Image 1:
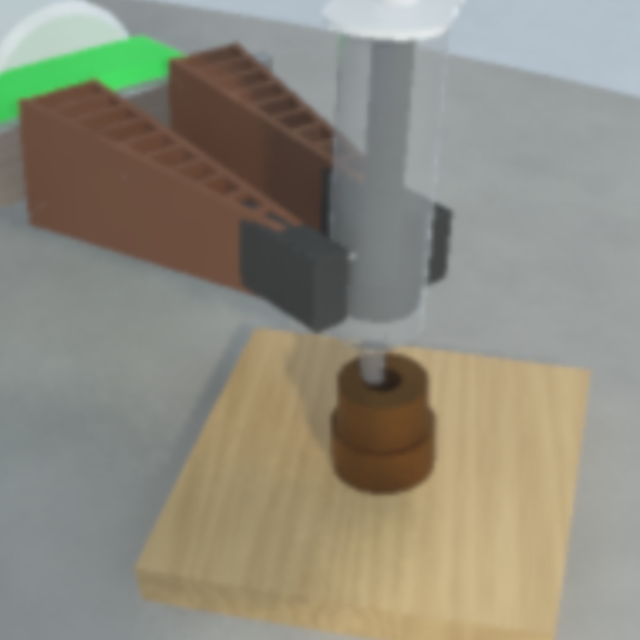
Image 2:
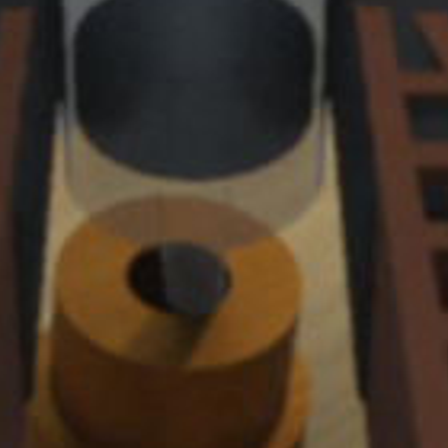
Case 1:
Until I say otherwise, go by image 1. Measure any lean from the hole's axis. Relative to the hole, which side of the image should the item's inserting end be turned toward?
Right
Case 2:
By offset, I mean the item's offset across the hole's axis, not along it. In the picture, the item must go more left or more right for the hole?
More right
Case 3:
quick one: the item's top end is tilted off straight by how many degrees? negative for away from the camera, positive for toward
-3°
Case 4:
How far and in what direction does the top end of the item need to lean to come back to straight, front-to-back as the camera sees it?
3° toward the camera
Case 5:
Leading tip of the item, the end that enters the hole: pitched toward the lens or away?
Toward the lens
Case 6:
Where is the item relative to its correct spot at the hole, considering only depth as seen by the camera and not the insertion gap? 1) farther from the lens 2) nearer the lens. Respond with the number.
1
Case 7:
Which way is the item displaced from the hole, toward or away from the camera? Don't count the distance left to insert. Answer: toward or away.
away
